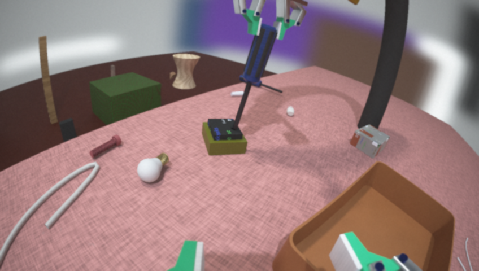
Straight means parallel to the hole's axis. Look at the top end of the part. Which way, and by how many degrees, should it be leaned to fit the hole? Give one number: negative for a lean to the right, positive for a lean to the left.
+7°

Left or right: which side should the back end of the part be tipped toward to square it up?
Left

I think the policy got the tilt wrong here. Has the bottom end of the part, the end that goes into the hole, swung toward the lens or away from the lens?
away
